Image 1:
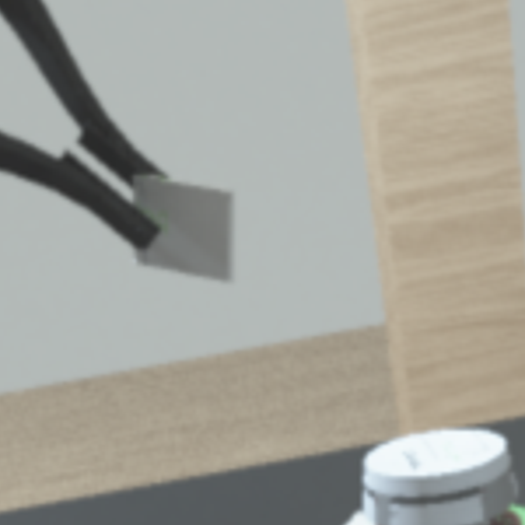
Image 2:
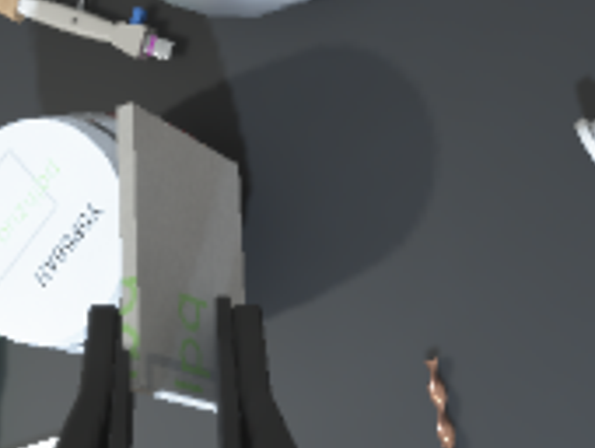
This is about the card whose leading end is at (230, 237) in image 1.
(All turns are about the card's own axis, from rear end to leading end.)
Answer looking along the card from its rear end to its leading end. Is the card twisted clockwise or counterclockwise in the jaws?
counterclockwise
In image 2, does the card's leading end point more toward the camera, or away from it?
away
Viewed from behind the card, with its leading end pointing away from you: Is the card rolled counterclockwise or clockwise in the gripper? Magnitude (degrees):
counterclockwise, 31.9 degrees
